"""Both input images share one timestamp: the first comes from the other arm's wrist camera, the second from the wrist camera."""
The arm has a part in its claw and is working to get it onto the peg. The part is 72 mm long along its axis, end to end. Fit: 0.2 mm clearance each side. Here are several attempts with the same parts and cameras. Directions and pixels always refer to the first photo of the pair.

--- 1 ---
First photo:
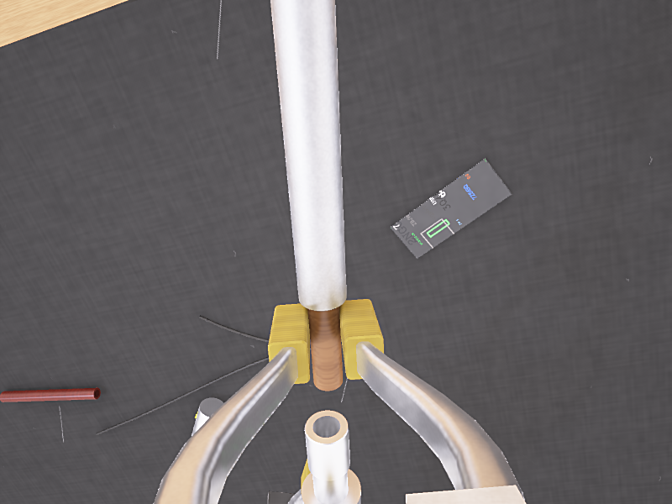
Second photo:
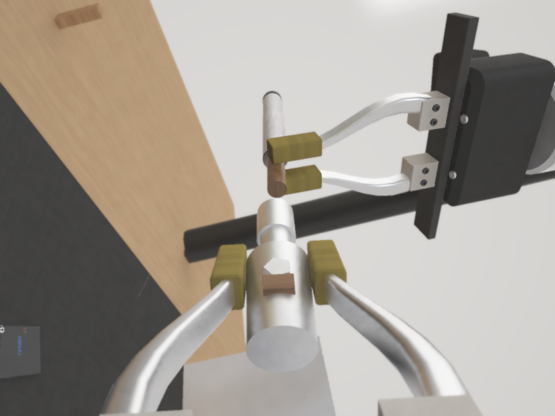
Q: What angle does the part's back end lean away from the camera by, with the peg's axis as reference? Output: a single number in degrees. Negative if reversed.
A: 0
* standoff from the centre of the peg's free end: 23.3 mm

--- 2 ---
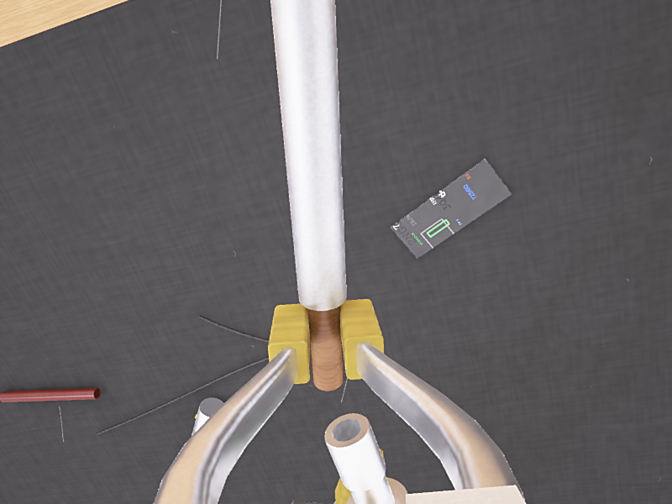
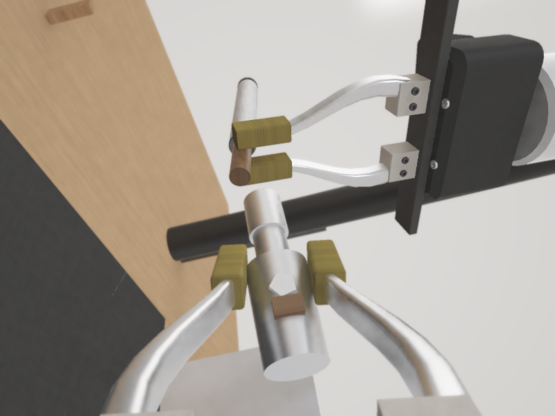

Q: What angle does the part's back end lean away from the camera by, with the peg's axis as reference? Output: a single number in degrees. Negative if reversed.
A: -8
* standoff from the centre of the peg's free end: 13.3 mm

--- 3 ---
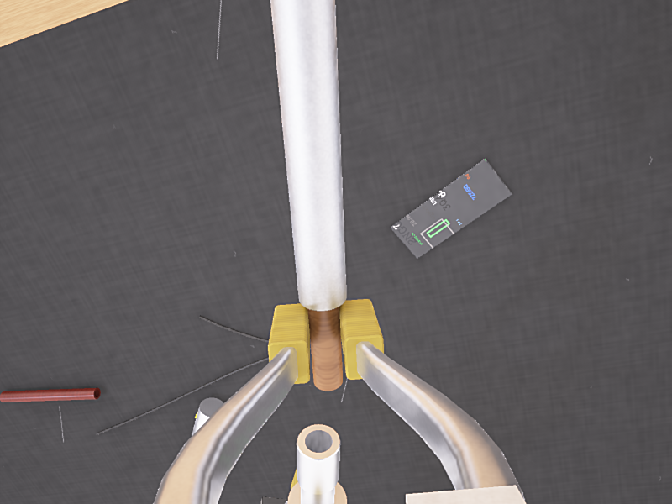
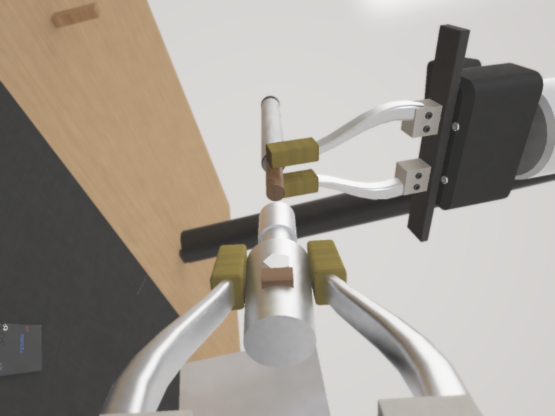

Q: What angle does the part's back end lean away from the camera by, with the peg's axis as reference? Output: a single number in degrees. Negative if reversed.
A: 1
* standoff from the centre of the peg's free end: 28.8 mm

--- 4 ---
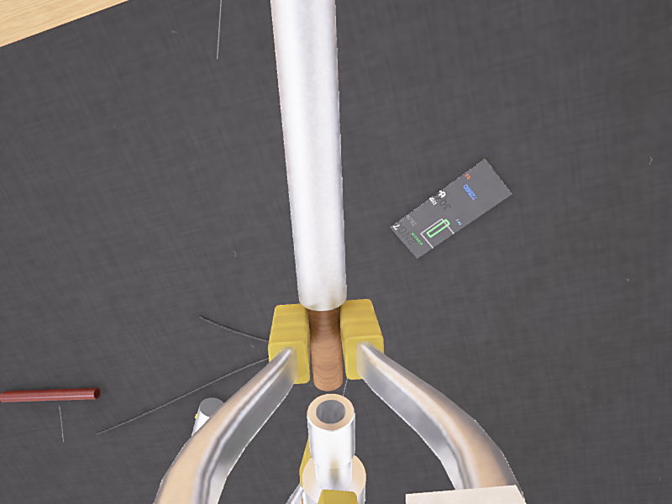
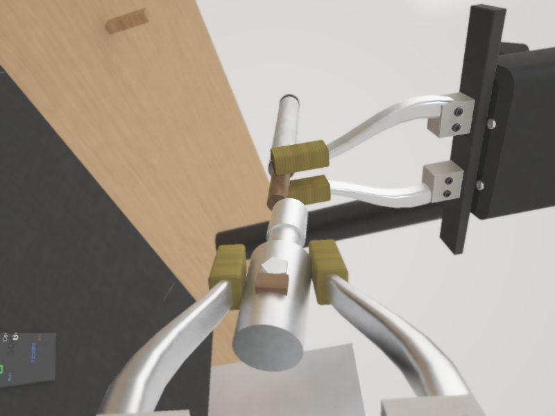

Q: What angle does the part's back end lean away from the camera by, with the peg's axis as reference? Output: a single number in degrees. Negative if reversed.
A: 3
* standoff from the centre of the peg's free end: 8.0 mm
